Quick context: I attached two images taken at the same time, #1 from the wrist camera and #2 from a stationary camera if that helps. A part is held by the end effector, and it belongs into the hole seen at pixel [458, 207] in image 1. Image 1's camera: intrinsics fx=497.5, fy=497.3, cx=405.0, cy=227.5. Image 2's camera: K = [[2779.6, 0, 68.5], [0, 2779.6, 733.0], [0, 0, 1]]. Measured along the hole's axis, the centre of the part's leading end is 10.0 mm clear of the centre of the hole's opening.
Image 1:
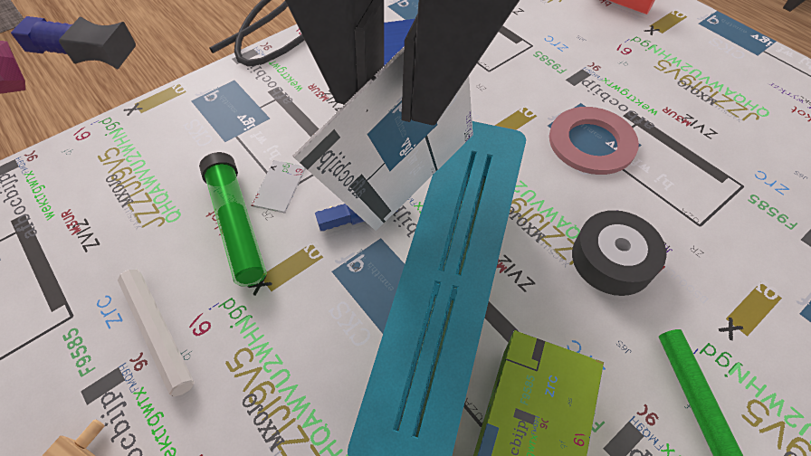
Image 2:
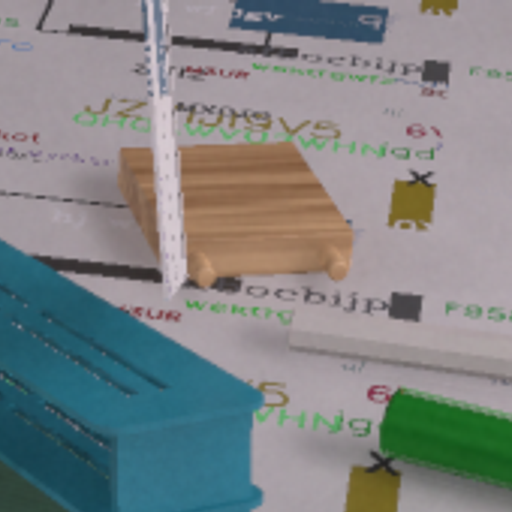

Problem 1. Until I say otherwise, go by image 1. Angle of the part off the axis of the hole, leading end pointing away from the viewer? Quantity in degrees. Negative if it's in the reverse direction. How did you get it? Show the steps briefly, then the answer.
If it were straight, the part would be seen about 29° from end-on
It's seen about 18° from end-on
Its rear end leans 29 - 18 = 11° toward the viewer, so its leading end points away from the viewer
=> 11

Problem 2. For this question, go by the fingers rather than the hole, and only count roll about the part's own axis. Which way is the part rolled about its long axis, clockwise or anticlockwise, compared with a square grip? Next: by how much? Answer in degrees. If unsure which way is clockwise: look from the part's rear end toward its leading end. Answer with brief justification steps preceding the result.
Across its leading end, its midline runs from [377, 227] to [469, 136]
Square in the fingers, that would run from [406, 244] to [441, 122]
So it's rolled about 30° clockwise
=> 30 deg clockwise

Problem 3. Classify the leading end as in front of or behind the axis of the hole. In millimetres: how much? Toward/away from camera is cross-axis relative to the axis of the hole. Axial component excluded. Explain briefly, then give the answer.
Image 1: leading end at [423, 182], hole at [458, 207]
Image 2: leading end at [176, 289], hole at [100, 347]
Let g be the gap along the axis, d the offset away from image 1's camera, and s the offset to the right in image 1
s ≈ -14.0 mm
In image 1 it looks 8.9 mm out along the axis: 0.44 g + 0.9 d + 0.07 s = 8.9
In image 2 it looks 10.8 mm out along the axis: 0.95 g - 0.24 d - 0.2 s = 10.8
Solving: g = 10.0 mm, d = 6.1 mm
=> 6.1 mm behind

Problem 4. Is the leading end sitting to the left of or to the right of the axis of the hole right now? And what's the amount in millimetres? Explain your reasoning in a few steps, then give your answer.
Leading end at [423, 182], hole at [458, 207]
Gap along the axis ≈ 10.0 mm
Pushed straight in, it lands at [424, 193]
Its miss has a component of 34.3 px to the left
Scale that way ≈ 2.45 px/mm
Offset = 34.3 / 2.45 = 14.0 mm
=> 14.0 mm left

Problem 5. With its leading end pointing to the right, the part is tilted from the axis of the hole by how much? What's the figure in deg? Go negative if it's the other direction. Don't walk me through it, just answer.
5

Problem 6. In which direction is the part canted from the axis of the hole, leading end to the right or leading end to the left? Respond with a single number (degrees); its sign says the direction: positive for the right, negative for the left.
5

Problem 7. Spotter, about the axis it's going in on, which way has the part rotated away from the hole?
Clockwise

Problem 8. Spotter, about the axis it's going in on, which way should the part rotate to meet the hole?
Counterclockwise
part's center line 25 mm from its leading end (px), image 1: [415, 161]
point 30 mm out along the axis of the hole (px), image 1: [461, 170]
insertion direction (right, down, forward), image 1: [0.06, 0.40, 0.92]
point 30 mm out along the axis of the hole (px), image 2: [97, 193]
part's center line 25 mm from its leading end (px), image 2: [166, 156]
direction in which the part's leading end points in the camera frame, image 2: [0.08, 0.97, 0.23]
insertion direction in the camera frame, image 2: [0.02, 0.90, 0.44]
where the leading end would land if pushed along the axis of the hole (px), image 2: [176, 339]

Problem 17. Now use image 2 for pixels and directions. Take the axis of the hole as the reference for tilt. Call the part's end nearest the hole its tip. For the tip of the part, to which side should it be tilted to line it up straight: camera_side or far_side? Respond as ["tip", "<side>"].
["tip", "far_side"]
